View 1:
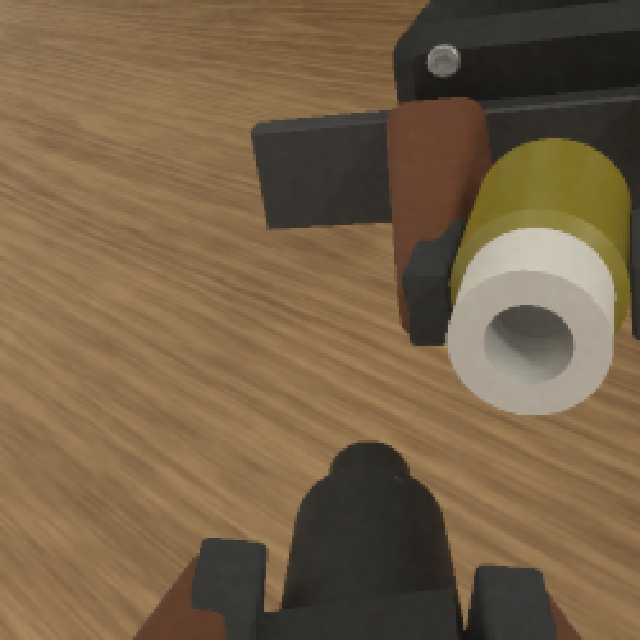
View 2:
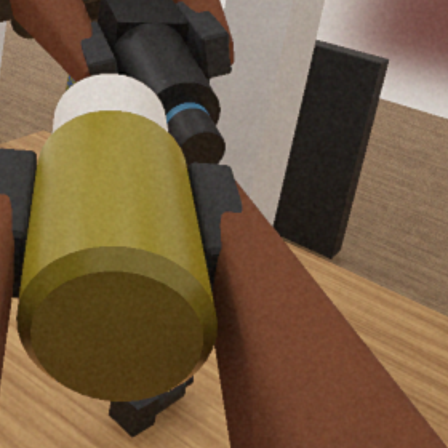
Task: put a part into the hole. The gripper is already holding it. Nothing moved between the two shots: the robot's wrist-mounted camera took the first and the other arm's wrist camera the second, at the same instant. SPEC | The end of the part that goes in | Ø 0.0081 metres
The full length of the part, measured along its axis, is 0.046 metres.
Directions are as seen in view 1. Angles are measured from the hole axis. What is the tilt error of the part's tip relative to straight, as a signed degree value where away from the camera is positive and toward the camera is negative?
+7°

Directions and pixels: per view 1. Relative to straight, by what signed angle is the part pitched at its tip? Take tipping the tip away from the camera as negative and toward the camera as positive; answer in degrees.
-7°

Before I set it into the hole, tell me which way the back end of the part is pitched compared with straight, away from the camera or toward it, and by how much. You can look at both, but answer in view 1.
Toward the camera by 7°

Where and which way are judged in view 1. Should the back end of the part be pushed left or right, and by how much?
Left, 11°

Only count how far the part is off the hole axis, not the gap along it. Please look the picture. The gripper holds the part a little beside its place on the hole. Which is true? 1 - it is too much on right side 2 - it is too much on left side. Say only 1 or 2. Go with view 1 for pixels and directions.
2

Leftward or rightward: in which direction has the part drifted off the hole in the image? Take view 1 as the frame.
Leftward

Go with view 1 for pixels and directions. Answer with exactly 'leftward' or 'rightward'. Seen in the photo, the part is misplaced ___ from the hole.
leftward

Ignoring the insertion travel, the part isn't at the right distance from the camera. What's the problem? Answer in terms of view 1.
It's too far from the camera.
